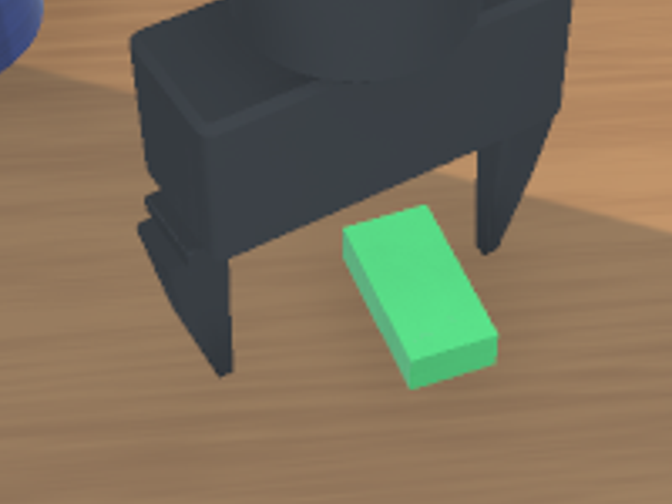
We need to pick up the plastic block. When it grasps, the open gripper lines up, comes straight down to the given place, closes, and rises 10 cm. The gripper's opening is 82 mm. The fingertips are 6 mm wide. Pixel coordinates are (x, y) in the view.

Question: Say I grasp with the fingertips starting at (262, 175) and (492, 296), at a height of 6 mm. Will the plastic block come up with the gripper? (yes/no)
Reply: no
